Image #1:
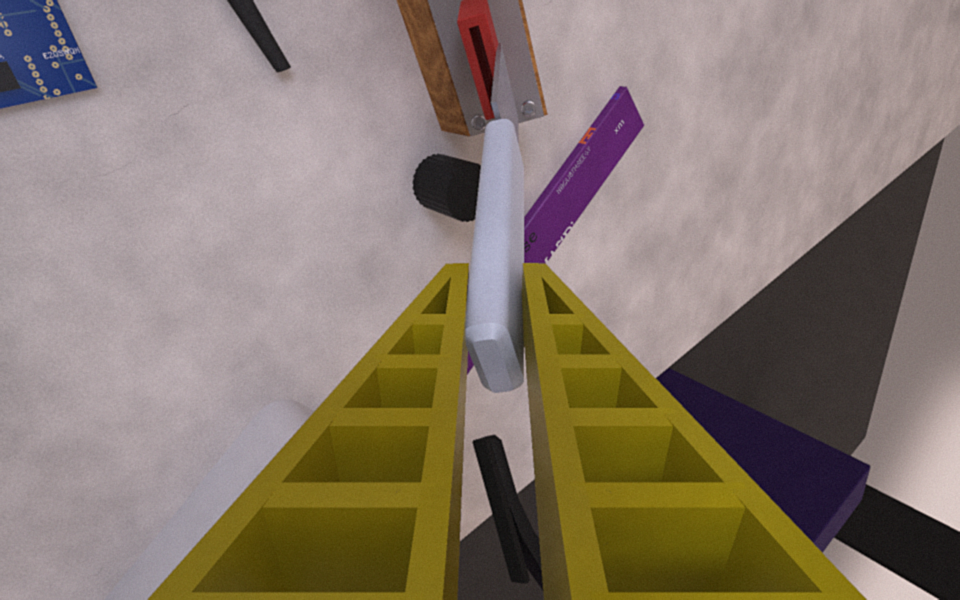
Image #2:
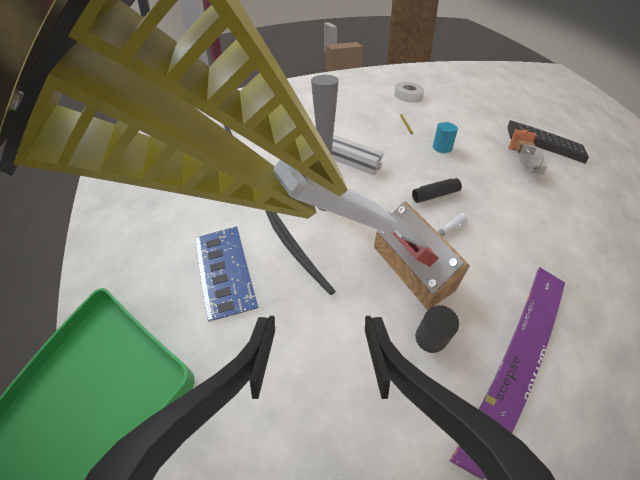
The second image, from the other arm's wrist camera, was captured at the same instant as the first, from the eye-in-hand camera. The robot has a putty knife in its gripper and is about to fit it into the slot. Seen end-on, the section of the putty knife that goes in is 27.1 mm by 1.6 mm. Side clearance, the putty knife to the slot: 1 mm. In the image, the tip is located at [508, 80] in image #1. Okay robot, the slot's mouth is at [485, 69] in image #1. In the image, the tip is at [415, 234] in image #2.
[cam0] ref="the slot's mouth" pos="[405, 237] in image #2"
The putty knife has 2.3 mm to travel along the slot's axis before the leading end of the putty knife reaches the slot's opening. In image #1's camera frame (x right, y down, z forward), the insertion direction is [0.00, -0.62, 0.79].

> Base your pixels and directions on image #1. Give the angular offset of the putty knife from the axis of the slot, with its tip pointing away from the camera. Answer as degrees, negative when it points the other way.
-4

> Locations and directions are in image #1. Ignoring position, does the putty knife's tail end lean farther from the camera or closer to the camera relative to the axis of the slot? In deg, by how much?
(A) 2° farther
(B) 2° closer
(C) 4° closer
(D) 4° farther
D

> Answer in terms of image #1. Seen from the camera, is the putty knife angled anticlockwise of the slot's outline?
No

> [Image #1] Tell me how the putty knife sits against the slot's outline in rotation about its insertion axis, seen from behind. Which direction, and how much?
Clockwise, 2 degrees

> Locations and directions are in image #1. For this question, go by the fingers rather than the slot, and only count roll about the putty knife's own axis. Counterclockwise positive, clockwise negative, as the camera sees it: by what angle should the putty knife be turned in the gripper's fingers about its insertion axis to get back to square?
-14°

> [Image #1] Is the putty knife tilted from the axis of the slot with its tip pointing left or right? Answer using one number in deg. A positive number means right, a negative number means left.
3

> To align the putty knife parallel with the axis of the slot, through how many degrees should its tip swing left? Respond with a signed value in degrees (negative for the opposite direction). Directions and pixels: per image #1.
3

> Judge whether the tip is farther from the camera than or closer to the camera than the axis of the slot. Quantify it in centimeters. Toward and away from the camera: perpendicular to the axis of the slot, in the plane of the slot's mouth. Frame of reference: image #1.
0.34 cm farther

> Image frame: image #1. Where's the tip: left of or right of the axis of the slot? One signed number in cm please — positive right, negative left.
0.79
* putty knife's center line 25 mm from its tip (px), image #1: [506, 111]
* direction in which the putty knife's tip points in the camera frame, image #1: [0.05, -0.67, 0.74]
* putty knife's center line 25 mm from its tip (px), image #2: [401, 227]
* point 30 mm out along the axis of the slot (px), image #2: [387, 225]
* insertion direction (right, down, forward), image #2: [0.57, 0.23, 0.79]
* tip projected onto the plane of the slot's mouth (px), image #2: [416, 234]
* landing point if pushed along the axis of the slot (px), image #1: [508, 78]

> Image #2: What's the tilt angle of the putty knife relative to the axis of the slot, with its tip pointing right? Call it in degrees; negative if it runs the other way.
1

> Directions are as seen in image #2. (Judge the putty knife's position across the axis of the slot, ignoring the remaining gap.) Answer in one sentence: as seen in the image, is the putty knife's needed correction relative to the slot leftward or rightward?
Its needed correction is leftward.
